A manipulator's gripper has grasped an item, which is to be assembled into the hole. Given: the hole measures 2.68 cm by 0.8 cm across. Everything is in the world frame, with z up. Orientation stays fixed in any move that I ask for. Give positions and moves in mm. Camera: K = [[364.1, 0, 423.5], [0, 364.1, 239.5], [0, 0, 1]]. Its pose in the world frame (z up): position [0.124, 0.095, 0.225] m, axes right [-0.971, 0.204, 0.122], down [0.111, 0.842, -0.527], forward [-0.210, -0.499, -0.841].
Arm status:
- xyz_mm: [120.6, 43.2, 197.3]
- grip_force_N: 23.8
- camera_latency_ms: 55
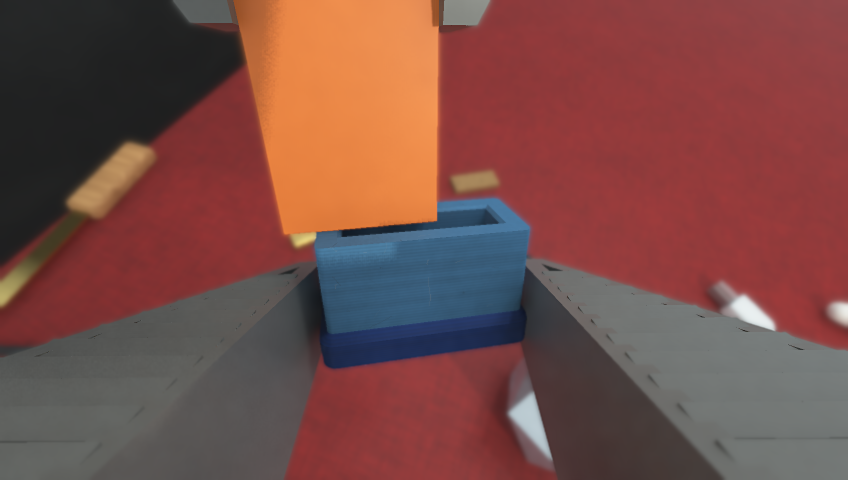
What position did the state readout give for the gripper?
[120.6, 43.2, 197.3]
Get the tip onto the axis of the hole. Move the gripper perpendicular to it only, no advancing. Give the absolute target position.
[110.8, 44.0, 197.8]
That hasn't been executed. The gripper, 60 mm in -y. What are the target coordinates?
[120.6, -16.8, 197.3]
